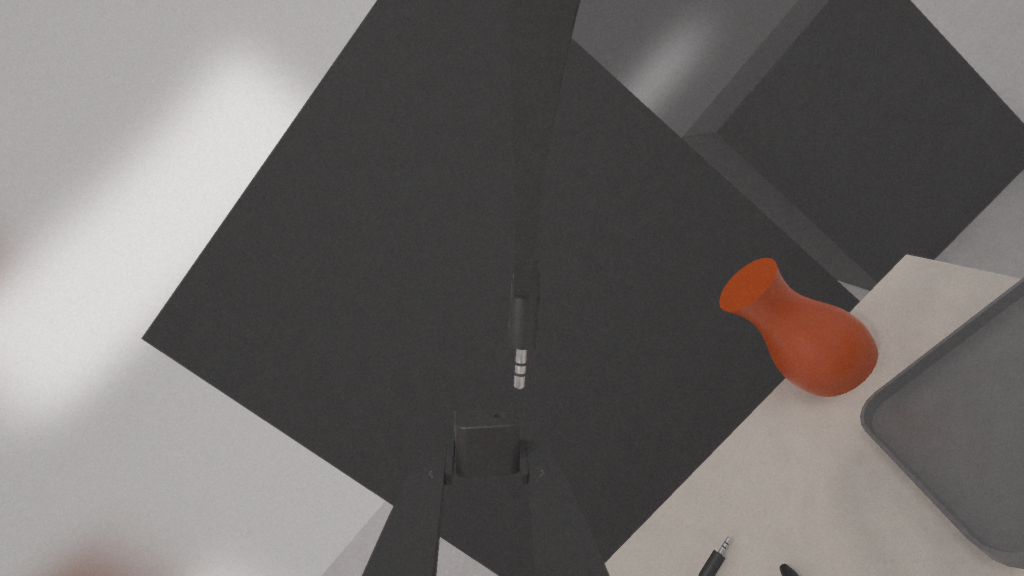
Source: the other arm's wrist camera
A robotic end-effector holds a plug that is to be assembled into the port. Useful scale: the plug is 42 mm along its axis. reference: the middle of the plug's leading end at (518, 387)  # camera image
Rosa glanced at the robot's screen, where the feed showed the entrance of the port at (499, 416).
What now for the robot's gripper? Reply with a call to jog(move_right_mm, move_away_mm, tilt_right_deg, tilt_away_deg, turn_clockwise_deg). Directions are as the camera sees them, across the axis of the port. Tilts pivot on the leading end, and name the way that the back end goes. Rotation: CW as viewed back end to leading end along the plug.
jog(-6.4, -4.9, -5, 2, 0)
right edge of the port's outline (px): (506, 415)
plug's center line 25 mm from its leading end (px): (524, 312)
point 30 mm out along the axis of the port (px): (497, 323)
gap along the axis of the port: 7.7 mm
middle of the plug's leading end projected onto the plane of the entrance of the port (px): (519, 410)
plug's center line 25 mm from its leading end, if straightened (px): (518, 311)
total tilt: 5 degrees
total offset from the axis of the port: 8.0 mm
